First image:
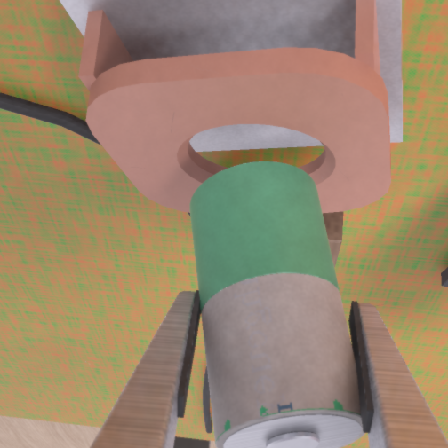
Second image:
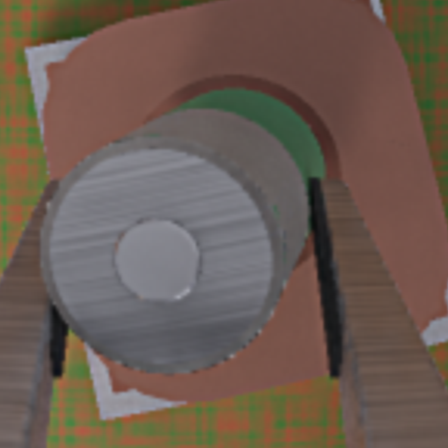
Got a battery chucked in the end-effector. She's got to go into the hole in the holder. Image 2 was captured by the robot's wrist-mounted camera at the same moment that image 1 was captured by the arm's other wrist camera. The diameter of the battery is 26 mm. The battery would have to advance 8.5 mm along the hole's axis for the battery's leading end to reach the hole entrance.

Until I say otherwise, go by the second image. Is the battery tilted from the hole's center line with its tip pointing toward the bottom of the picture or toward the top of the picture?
up

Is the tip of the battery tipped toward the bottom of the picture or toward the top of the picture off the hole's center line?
up

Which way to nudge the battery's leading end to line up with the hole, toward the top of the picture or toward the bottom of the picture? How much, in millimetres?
down, 0.1 mm

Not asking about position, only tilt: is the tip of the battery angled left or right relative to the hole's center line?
right

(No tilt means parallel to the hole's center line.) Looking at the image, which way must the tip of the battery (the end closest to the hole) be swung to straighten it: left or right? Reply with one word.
left
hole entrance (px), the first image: [255, 163]
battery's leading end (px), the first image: [253, 200]
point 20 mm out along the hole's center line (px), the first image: [249, 254]
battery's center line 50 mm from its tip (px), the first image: [292, 439]
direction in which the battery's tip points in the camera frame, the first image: [-0.09, -0.86, 0.51]
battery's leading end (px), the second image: [235, 177]
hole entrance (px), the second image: [233, 180]
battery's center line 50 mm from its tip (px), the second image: [158, 258]
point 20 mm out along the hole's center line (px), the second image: [238, 173]
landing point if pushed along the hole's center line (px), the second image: [233, 180]
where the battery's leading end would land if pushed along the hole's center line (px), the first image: [255, 163]
